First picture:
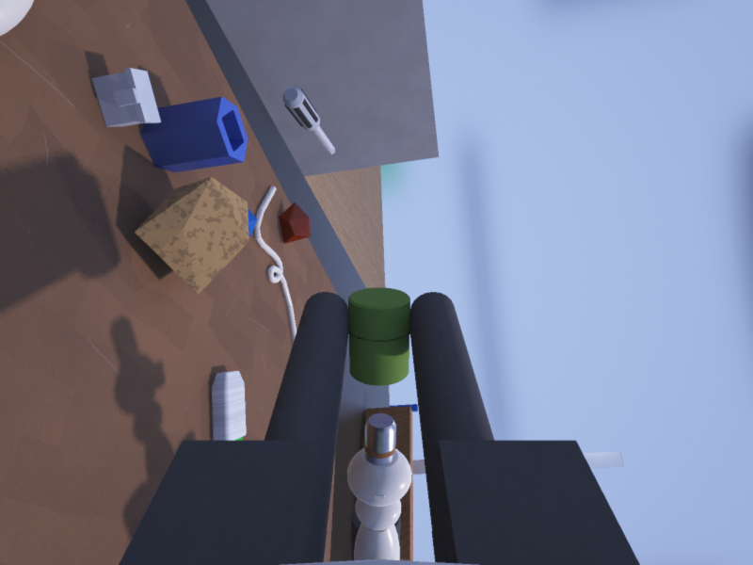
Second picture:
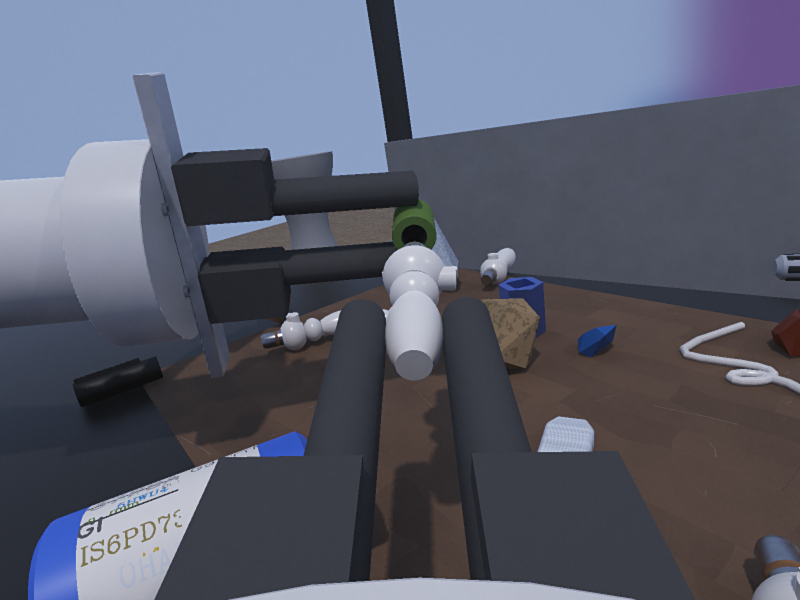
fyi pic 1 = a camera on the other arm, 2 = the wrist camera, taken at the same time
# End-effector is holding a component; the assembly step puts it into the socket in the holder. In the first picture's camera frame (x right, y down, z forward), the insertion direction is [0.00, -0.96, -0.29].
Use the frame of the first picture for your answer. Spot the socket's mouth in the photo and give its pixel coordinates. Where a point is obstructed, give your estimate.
(379, 371)
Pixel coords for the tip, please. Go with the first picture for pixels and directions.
(380, 420)
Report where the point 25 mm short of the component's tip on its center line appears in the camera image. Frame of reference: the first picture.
(378, 487)
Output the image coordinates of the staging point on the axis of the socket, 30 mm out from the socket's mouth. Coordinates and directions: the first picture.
(379, 455)
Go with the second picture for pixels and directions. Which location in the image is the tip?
(414, 252)
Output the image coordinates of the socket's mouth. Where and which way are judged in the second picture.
(414, 237)
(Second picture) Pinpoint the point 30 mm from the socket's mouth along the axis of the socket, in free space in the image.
(415, 267)
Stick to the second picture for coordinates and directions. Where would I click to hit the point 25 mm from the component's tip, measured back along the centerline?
(414, 283)
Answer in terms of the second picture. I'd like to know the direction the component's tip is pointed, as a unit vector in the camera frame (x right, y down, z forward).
[0.02, -0.48, 0.88]
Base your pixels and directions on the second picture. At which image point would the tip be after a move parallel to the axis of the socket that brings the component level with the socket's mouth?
(414, 235)
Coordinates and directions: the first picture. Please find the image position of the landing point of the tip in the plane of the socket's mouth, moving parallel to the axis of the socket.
(381, 371)
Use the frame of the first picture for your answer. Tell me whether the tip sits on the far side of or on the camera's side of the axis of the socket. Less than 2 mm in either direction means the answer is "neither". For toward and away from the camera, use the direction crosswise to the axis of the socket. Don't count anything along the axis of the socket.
neither
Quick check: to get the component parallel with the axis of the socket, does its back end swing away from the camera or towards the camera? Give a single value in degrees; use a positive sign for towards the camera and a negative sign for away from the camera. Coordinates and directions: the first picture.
-1
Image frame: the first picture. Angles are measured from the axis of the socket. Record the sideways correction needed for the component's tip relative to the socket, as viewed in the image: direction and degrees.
Left, 2°
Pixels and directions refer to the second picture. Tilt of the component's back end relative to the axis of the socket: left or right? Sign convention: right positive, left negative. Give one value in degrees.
-1
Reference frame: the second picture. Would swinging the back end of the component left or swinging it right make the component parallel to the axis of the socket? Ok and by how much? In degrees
1° right
